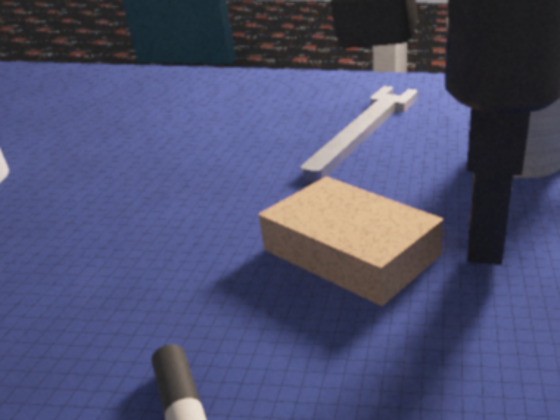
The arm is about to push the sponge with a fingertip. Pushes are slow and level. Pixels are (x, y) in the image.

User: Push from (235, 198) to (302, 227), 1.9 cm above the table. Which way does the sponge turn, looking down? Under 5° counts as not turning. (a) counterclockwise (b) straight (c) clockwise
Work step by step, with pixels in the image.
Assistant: In the image, it goes mostly right.
The center of mass is at (351, 234). Projected to the push's height, it's at (351, 228).
The push's line passes below the center of mass.
Pushing right, below the center of mass, turns it counterclockwise.
Answer: a
